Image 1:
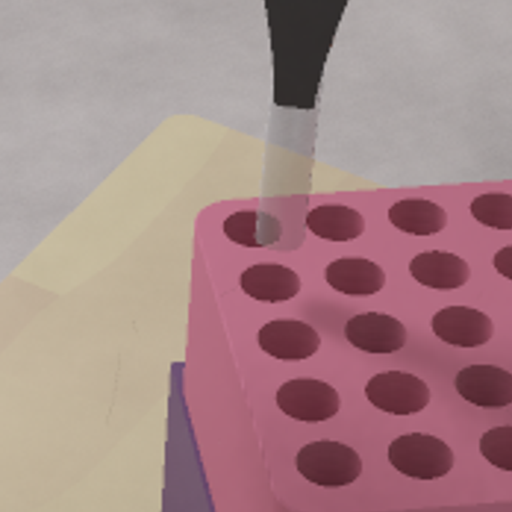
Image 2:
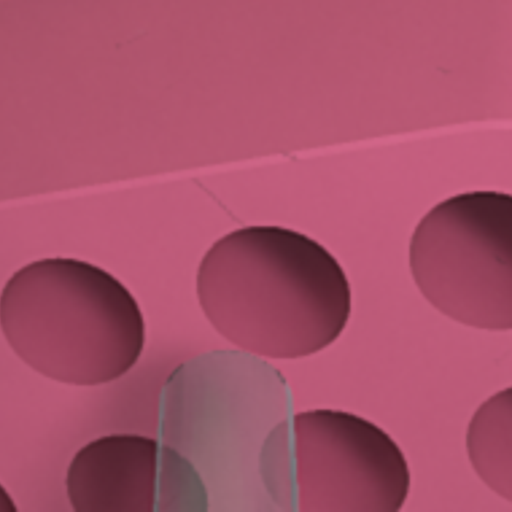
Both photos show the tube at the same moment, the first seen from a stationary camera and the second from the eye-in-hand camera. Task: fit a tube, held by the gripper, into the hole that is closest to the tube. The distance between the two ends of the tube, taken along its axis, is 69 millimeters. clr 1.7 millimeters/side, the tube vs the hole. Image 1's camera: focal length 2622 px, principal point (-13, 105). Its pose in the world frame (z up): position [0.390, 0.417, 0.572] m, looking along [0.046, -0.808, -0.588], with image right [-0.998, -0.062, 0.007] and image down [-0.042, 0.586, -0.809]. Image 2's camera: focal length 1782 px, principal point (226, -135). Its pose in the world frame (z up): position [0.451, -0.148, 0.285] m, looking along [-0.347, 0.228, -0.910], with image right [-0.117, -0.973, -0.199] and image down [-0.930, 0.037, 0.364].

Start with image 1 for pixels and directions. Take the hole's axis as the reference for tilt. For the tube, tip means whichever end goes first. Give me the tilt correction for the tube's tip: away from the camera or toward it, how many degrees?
Away from the camera, 11°

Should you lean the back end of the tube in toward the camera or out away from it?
toward

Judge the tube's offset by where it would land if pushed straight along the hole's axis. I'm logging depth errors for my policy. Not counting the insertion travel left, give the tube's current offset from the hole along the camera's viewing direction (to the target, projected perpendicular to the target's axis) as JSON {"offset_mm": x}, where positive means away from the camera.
{"offset_mm": -2}

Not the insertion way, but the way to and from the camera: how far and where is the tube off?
2 mm too close to the camera
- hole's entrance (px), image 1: (270, 282)
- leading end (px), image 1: (279, 241)
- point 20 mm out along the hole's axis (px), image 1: (275, 222)
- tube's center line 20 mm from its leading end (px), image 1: (287, 170)
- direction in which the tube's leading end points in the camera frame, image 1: [-0.05, 0.91, 0.42]
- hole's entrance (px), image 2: (273, 293)
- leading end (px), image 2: (226, 398)
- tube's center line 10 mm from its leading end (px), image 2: (226, 472)
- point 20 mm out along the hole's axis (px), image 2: (234, 420)
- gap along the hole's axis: 15 mm
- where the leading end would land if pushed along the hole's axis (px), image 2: (256, 302)
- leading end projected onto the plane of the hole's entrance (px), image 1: (274, 287)

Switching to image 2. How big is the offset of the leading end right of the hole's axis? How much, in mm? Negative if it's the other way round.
-1

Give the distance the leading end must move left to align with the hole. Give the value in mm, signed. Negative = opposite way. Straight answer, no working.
-1

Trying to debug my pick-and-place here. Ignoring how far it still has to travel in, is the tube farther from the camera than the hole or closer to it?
Farther

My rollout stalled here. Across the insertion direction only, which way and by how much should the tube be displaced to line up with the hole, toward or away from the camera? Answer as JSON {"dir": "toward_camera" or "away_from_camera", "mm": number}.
{"dir": "toward_camera", "mm": 2}
